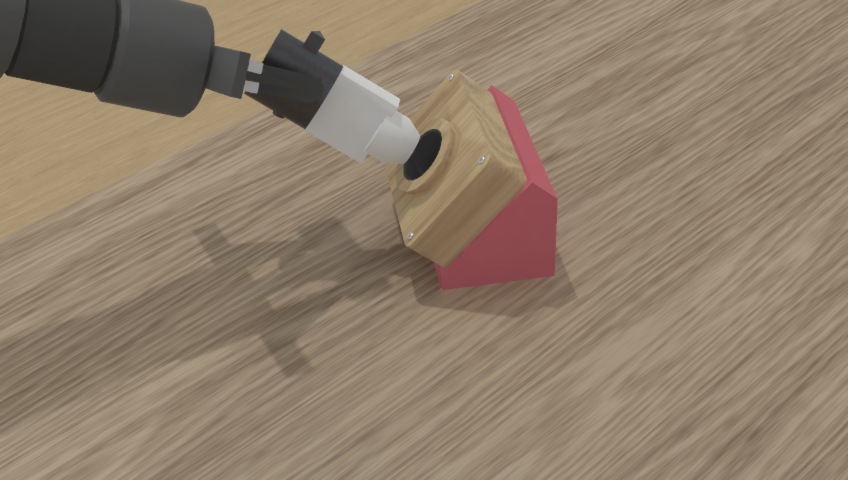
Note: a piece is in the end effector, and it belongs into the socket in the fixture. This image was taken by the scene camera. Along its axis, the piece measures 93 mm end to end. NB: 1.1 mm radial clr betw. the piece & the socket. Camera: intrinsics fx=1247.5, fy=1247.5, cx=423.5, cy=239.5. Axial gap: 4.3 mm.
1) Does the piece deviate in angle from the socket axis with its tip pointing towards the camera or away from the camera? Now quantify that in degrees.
Towards, 18°

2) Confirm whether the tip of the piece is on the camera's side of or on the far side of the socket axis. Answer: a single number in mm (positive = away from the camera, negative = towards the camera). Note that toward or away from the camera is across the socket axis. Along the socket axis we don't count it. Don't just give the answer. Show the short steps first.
Tip at x=411, y=149, socket at x=422, y=154
Gap along the axis ≈ 4.3 mm
Pushed straight in, it lands at x=417, y=153
Its miss has a component of 4.9 px away from the camera
Scale that way ≈ 0.83 px/mm
Offset = 4.9 / 0.83 = 5.9 mm
Answer: +5.9

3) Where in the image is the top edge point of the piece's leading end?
x=419, y=135

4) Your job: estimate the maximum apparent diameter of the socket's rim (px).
55 px

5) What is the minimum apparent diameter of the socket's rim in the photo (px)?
25 px

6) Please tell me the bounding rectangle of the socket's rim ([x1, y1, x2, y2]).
[404, 130, 440, 179]

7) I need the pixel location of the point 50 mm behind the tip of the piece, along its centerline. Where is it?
x=331, y=102

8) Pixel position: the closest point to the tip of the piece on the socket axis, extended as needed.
x=416, y=150
